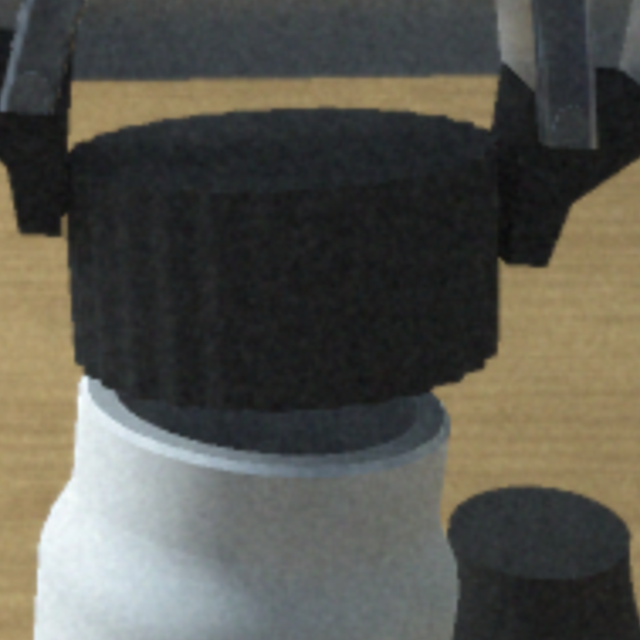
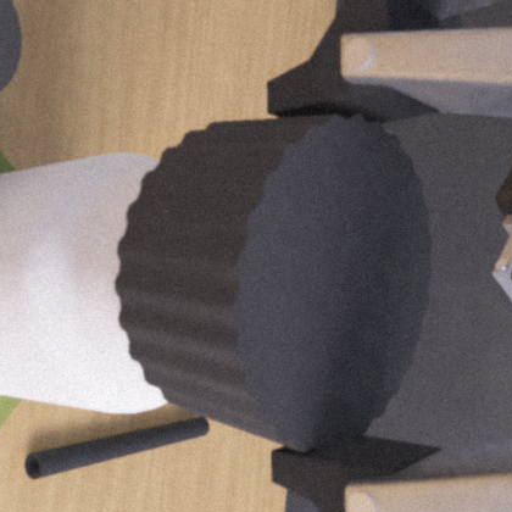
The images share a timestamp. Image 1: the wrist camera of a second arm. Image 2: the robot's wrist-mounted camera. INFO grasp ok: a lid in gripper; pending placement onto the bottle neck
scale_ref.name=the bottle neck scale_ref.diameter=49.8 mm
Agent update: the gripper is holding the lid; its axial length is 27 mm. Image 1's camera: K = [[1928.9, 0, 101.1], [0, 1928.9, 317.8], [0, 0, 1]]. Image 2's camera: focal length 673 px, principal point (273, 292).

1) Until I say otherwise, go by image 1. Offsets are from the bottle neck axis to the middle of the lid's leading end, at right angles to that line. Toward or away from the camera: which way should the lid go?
Toward the camera
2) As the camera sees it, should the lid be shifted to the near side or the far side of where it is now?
the near side
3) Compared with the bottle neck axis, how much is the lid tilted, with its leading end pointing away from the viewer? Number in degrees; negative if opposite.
-2.5
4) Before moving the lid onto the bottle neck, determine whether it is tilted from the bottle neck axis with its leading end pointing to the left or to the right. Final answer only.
right
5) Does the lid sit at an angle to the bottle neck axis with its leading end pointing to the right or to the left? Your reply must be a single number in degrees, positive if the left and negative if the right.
-7.5
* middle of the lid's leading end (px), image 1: (284, 344)
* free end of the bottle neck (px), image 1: (264, 394)
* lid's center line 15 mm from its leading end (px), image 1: (280, 235)
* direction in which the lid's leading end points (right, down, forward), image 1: [0.06, 0.96, 0.27]
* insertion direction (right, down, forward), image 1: [-0.07, 0.94, 0.33]
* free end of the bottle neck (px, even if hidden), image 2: (218, 282)
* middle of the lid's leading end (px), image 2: (235, 270)
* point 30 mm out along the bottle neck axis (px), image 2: (346, 280)
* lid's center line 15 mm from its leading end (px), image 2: (295, 279)
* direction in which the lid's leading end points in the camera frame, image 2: [-0.76, -0.12, 0.64]
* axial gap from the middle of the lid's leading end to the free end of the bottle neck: 6.4 mm
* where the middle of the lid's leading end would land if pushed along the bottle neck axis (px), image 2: (210, 271)
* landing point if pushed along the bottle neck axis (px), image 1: (279, 389)
